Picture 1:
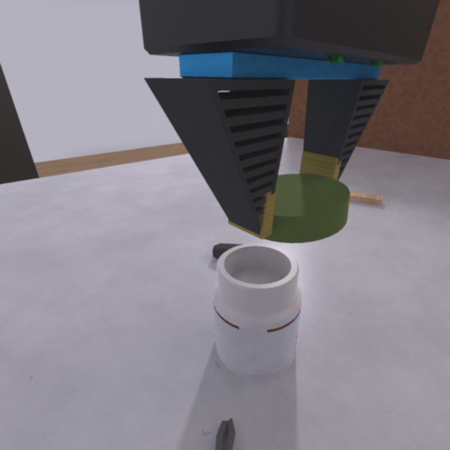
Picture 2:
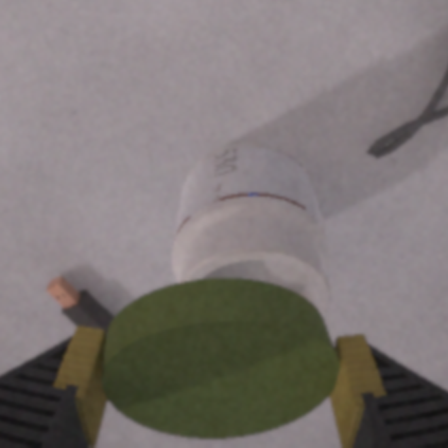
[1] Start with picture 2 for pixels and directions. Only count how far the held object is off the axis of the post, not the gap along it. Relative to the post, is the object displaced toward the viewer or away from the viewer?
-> Toward the viewer
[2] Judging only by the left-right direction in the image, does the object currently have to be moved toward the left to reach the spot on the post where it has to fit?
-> No
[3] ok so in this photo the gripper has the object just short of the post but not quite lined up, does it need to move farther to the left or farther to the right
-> farther to the right
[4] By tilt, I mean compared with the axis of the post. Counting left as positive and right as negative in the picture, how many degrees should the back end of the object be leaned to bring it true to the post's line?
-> 5.5°
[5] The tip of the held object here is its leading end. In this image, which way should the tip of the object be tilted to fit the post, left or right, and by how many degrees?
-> Right, 5.5 degrees
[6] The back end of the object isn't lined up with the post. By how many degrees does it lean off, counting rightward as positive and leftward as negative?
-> +5.5°
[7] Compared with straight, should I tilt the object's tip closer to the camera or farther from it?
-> Farther from the camera.
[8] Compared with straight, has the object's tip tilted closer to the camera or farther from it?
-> Closer to the camera.
